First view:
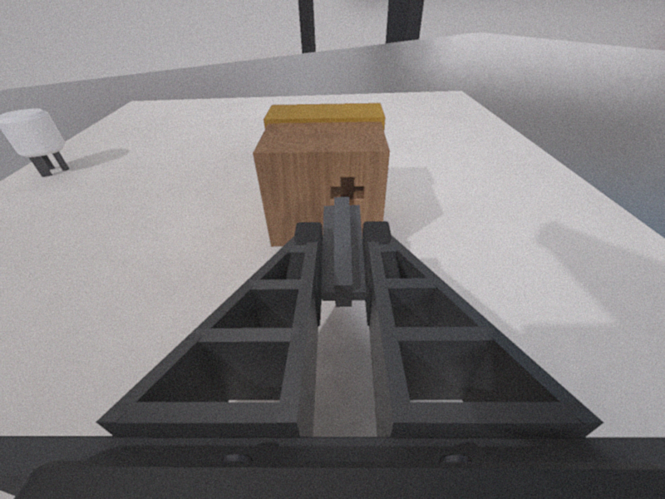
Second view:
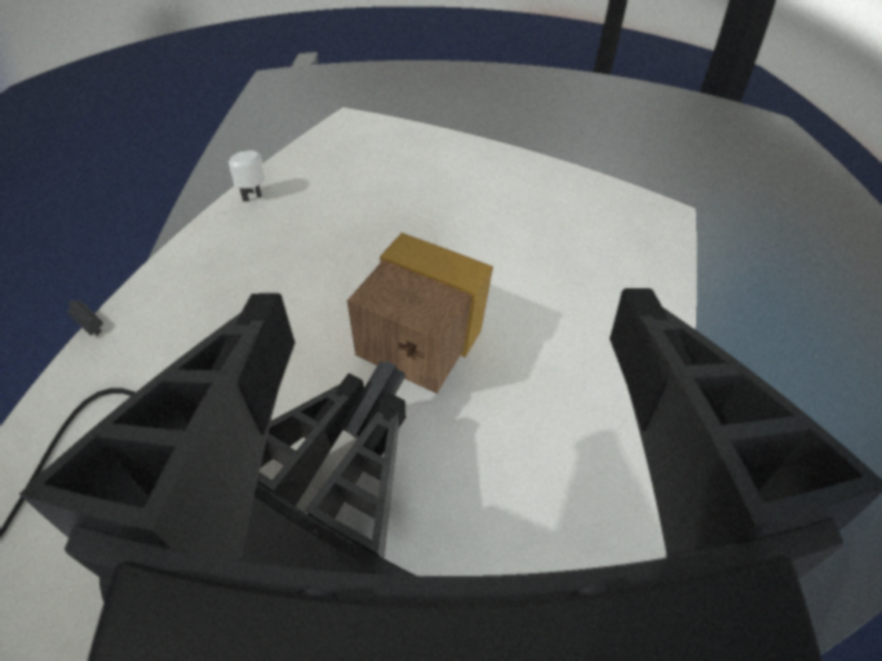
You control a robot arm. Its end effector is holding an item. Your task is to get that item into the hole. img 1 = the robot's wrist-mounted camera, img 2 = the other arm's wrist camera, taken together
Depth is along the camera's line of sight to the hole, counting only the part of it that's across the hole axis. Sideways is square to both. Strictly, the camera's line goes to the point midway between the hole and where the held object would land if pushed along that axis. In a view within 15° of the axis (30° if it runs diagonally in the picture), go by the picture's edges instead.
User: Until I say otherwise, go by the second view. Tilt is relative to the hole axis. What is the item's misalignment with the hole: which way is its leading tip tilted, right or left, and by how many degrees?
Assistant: Left, 4 degrees
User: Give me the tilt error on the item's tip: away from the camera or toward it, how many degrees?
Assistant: Toward the camera, 11°
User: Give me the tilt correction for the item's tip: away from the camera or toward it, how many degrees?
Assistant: Away from the camera, 11°
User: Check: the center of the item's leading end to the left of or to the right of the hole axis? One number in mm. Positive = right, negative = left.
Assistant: -2.4
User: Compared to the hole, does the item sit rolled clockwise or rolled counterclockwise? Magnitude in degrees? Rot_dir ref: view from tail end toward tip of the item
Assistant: 0 degrees
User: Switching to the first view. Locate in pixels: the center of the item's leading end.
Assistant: x=341, y=210
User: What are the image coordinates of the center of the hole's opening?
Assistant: x=347, y=193
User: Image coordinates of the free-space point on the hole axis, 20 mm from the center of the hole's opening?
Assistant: x=348, y=219
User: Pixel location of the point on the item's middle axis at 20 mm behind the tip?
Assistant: x=342, y=250
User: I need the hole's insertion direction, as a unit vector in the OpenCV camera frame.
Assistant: [0.01, -0.64, 0.76]
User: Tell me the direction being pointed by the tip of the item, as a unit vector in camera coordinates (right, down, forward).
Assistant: [0.00, -0.79, 0.61]
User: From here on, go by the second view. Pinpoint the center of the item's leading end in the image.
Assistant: x=393, y=368
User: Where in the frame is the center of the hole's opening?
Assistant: x=410, y=351
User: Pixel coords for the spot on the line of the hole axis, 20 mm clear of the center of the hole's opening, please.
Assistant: x=390, y=380
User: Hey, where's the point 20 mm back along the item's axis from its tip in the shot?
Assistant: x=373, y=402
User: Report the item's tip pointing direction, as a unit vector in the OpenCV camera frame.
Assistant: [0.45, -0.80, 0.41]
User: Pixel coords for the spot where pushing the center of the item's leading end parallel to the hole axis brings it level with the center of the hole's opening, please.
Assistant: x=406, y=349
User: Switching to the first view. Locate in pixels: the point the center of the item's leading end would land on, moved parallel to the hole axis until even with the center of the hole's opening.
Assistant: x=341, y=193
